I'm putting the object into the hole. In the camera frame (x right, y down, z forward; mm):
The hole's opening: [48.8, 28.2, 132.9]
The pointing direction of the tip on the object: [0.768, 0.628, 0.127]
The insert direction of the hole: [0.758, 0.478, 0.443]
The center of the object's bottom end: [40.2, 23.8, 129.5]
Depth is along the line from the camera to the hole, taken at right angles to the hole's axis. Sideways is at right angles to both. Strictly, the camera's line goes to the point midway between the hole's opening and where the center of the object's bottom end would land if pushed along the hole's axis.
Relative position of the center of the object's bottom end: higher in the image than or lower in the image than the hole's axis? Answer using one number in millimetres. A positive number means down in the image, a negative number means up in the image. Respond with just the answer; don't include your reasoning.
0.9
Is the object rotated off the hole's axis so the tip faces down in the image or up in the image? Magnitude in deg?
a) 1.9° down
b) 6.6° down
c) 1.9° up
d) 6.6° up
b
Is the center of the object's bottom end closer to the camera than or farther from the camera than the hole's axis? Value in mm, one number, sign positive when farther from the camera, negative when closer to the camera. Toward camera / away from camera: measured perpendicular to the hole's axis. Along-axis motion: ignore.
1.3
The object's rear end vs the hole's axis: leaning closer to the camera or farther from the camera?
farther
